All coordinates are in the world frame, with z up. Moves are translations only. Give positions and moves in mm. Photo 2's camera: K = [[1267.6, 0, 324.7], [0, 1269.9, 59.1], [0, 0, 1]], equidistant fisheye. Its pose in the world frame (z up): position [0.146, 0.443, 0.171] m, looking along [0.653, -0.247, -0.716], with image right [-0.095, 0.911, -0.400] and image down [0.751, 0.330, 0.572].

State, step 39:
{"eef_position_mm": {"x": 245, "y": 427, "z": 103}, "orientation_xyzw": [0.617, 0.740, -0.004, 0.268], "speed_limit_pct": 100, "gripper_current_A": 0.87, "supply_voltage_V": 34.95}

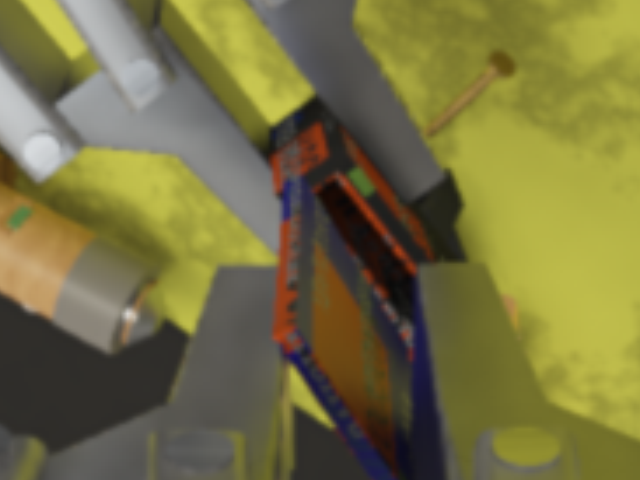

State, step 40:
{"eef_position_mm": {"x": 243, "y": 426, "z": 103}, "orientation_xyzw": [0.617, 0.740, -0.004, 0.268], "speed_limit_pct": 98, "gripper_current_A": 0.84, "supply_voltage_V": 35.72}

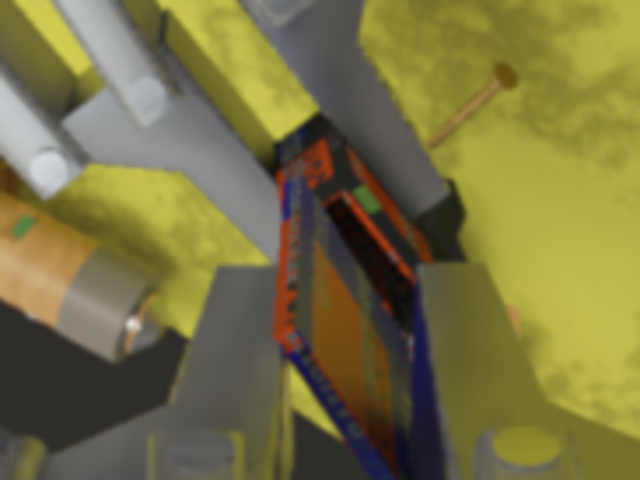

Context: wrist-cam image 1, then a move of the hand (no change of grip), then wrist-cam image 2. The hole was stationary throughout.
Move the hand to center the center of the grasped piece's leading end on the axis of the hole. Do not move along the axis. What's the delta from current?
{"x": 7, "y": 8, "z": 0}
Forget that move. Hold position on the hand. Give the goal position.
{"x": 243, "y": 426, "z": 103}
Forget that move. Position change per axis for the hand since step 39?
{"x": -2, "y": -1, "z": 0}
